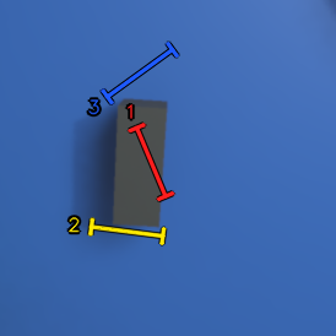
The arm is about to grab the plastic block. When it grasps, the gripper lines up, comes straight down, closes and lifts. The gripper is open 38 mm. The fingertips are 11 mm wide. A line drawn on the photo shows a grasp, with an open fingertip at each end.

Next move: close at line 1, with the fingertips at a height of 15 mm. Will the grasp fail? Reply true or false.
true
